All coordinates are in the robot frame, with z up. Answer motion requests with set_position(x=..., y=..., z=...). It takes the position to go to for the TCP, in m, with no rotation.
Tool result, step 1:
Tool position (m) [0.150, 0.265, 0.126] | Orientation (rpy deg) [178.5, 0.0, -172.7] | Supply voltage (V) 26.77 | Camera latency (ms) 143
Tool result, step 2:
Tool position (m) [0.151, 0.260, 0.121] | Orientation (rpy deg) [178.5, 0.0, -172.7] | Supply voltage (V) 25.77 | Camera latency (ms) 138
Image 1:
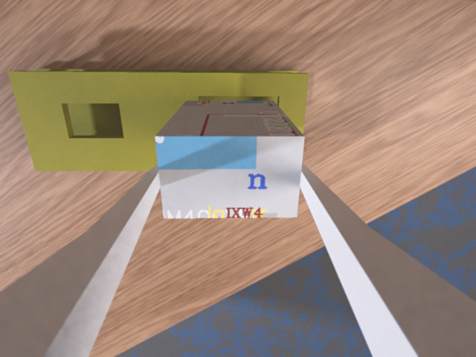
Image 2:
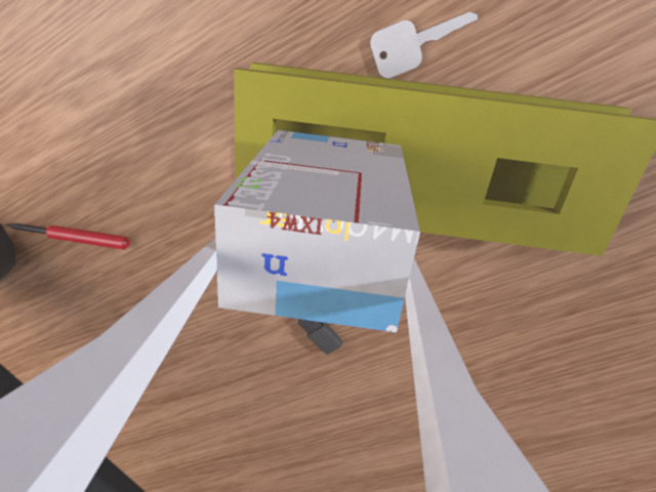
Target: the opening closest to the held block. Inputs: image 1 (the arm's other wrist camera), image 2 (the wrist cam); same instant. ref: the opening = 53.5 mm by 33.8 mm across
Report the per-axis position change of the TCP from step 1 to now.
[0.001, -0.005, -0.005]

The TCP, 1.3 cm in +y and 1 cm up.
set_position(x=0.151, y=0.273, z=0.131)
